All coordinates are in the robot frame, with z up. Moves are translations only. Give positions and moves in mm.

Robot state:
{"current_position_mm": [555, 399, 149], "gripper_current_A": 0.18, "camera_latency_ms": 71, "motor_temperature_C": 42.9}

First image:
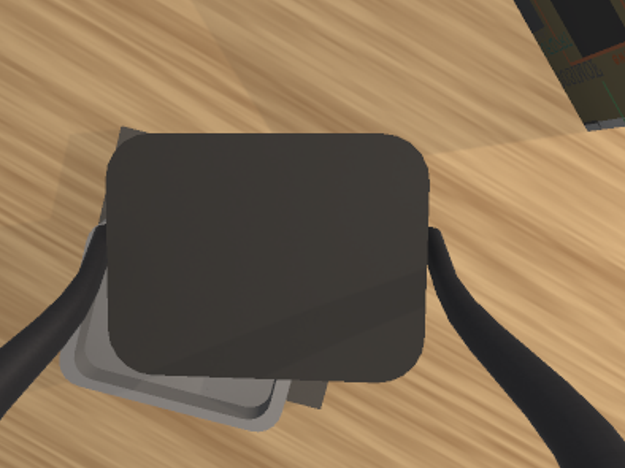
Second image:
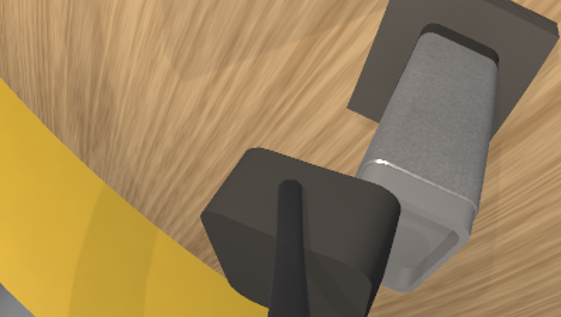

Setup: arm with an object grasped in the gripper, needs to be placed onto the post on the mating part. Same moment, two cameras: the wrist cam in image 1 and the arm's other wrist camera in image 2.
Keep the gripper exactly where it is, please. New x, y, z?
[555, 399, 149]
